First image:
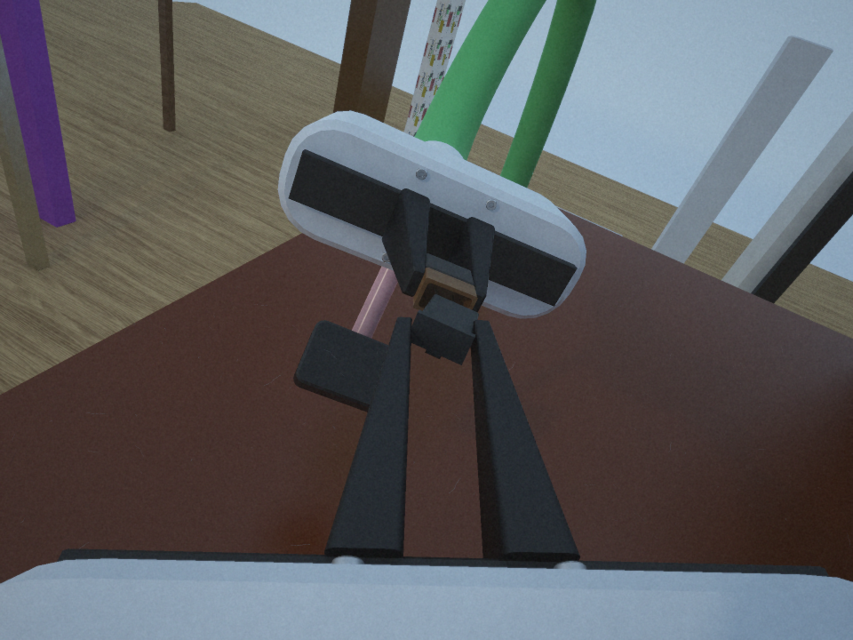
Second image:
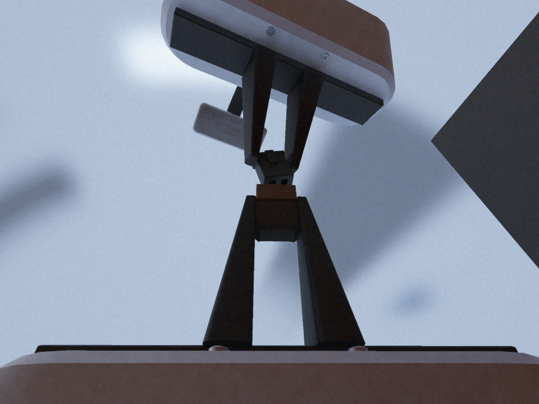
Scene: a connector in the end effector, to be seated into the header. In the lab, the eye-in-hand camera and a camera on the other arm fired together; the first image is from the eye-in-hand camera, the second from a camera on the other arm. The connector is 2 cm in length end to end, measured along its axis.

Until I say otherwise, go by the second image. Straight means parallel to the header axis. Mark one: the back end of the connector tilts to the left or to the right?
left
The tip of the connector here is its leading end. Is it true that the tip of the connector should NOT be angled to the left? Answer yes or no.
no
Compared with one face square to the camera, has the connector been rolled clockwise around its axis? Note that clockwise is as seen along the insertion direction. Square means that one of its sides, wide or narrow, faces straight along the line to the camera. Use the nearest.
No
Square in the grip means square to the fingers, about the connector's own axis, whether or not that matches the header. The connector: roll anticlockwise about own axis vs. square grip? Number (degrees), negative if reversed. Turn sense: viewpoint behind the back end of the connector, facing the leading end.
-18
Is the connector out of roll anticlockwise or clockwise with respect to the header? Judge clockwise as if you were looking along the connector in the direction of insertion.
Anticlockwise
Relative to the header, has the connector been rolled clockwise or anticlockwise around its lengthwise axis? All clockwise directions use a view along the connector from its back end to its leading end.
Anticlockwise
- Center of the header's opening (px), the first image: [445, 302]
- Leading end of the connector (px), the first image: [451, 315]
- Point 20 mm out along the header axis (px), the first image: [448, 332]
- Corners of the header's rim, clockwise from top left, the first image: [428, 282], [473, 299], [461, 322], [417, 305]
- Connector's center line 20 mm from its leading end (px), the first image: [439, 339]
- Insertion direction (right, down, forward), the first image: [-0.01, -0.46, 0.89]
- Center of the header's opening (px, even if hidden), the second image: [275, 193]
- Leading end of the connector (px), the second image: [278, 182]
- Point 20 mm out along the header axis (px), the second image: [274, 166]
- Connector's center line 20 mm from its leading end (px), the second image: [267, 158]
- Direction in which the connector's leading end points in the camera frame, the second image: [0.27, 0.68, -0.69]
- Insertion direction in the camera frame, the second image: [0.01, 0.72, -0.70]
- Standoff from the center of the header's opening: 8 mm
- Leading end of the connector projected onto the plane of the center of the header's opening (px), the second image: [279, 193]
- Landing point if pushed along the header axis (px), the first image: [450, 304]
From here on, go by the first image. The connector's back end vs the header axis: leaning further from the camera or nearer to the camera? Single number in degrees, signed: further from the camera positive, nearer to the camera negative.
-9
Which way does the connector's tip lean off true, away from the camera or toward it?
Away
